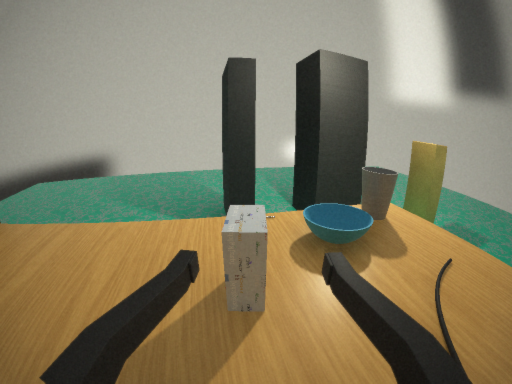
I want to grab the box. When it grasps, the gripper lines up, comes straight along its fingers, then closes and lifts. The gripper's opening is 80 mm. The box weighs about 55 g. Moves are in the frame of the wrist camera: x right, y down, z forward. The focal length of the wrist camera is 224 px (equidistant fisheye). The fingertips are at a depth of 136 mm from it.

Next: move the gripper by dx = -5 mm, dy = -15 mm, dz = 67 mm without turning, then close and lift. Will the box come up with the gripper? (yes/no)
yes

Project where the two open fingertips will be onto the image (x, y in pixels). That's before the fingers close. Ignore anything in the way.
(210, 223) and (297, 224)

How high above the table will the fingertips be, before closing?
87 mm
